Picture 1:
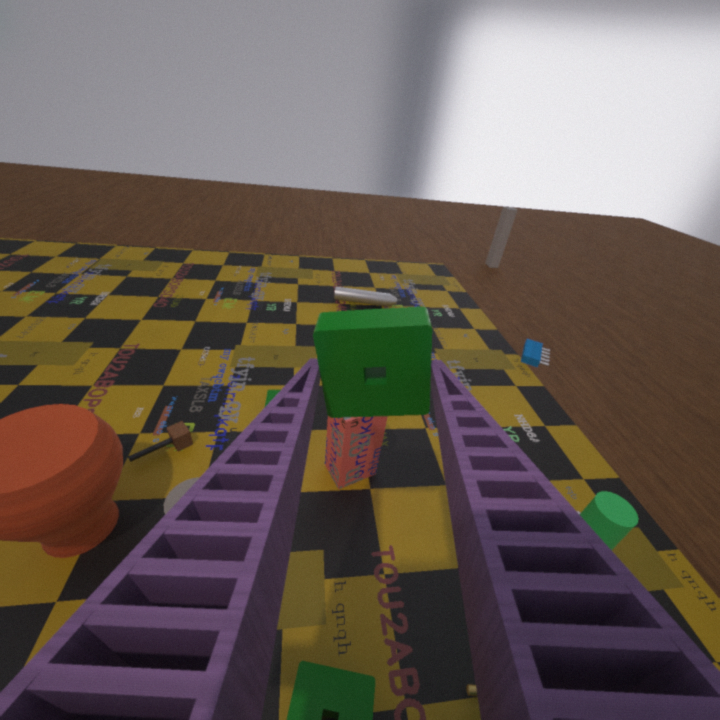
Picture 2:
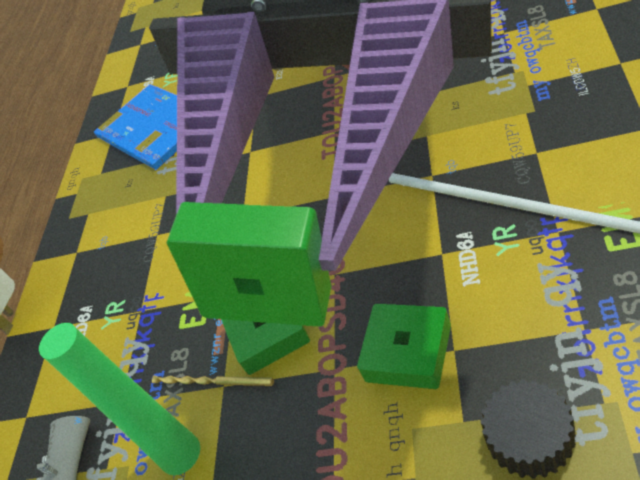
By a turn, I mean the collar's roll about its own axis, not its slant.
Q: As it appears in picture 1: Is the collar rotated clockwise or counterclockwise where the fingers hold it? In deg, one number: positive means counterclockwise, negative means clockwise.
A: +4

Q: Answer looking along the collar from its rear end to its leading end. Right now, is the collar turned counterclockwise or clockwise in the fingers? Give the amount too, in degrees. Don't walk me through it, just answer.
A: counterclockwise, 4°

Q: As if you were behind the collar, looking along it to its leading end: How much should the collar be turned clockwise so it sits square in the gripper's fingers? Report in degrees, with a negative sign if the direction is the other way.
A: +4

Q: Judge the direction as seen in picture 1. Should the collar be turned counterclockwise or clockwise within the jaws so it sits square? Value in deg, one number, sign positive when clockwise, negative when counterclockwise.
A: +4
